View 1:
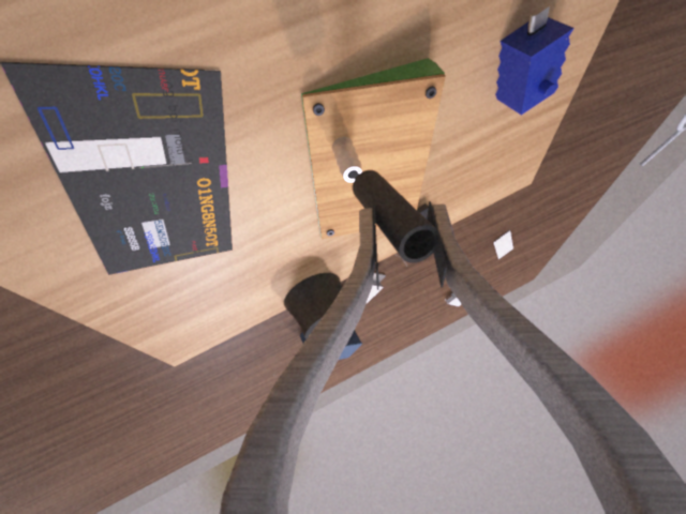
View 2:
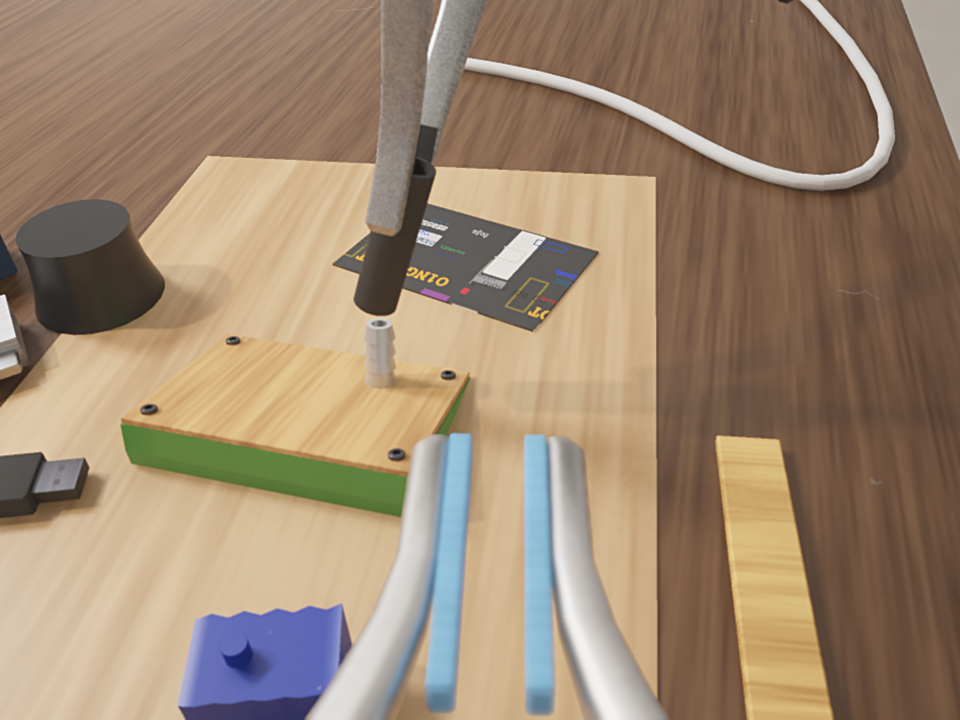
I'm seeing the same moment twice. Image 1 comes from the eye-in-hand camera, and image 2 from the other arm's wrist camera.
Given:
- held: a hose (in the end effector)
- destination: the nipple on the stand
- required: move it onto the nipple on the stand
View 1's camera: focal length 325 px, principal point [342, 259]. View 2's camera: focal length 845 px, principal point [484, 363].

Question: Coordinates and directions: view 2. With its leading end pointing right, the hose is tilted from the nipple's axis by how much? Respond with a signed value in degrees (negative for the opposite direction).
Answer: -14
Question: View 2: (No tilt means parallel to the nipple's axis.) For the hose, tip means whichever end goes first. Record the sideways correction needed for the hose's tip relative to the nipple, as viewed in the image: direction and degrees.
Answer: Right, 14°
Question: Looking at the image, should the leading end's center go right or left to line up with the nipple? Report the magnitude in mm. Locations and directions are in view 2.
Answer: 1 mm right
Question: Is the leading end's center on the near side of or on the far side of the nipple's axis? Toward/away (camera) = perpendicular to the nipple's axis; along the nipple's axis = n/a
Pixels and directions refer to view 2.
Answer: Near side
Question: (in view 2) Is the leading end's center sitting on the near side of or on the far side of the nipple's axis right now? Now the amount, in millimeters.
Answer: 4 mm to the near side
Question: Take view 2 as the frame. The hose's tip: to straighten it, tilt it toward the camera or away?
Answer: Toward, by 11°.
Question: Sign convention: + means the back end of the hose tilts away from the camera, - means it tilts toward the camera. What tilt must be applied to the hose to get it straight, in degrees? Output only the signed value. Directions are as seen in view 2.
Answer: +11
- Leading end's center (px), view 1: [367, 185]
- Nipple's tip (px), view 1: [353, 174]
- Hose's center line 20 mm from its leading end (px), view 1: [386, 207]
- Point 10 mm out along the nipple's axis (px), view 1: [359, 190]
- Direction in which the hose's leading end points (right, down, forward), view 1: [-0.28, -0.56, 0.78]
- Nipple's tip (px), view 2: [379, 323]
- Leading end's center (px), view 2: [374, 303]
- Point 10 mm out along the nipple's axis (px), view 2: [378, 292]
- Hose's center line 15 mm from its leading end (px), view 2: [386, 260]
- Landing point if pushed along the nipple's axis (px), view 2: [375, 329]
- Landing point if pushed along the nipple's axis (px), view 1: [362, 172]
